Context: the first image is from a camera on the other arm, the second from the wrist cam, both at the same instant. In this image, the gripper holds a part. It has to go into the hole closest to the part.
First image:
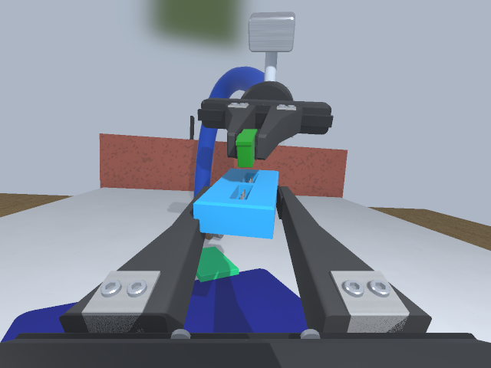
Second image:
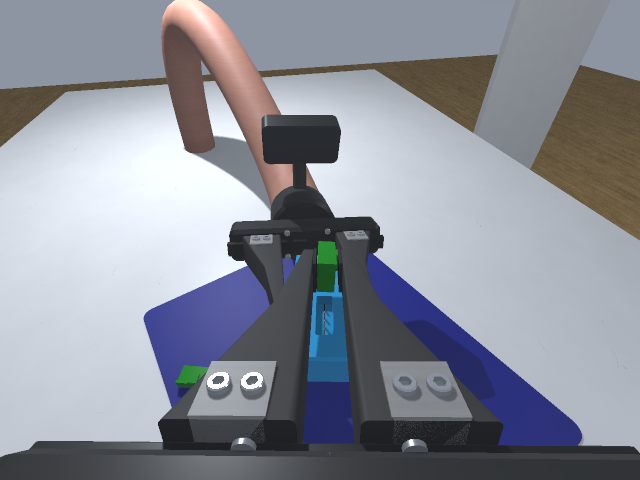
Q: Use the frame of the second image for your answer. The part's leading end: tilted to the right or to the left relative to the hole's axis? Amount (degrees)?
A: 2° left
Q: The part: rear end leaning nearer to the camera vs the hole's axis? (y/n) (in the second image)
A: No
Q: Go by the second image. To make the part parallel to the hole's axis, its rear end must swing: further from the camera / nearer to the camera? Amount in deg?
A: 11° nearer
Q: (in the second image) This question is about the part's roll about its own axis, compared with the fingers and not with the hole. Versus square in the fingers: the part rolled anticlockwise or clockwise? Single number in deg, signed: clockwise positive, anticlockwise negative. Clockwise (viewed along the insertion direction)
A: -1
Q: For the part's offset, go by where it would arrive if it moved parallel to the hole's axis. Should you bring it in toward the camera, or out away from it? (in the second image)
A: In toward the camera
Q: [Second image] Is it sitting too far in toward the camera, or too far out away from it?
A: Too far out away from it
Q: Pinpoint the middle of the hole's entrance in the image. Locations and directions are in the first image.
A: (250, 177)
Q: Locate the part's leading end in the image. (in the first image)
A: (248, 159)
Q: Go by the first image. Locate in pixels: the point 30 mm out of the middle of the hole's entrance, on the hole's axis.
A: (251, 132)
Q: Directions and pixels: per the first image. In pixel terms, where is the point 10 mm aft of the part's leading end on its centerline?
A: (247, 143)
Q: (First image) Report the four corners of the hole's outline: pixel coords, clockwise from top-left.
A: (246, 172), (258, 173), (254, 183), (240, 182)
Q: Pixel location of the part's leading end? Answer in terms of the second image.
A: (325, 279)
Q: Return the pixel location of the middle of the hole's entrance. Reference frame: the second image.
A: (324, 314)
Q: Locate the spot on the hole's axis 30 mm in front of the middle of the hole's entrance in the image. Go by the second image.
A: (325, 267)
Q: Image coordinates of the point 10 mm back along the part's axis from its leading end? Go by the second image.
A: (326, 261)
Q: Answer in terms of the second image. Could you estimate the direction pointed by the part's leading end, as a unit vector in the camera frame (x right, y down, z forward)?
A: [-0.05, 0.93, 0.36]
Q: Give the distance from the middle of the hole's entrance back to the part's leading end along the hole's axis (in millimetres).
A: 14.3
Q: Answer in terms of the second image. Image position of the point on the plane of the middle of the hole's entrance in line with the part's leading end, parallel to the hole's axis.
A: (324, 299)
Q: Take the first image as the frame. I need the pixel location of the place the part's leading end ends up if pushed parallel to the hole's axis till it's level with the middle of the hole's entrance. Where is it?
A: (247, 181)
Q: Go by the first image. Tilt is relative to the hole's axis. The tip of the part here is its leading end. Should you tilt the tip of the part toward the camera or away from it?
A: toward
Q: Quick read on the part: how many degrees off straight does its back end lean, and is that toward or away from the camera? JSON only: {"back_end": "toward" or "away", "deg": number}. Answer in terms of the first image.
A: {"back_end": "toward", "deg": 11}
